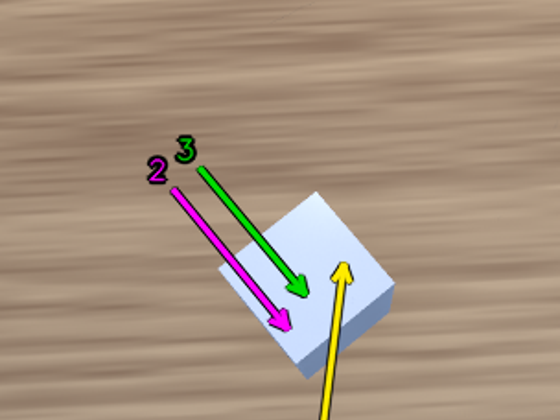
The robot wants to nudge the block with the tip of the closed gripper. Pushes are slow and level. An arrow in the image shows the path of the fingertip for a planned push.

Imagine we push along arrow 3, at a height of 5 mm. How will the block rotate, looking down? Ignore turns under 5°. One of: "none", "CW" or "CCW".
none
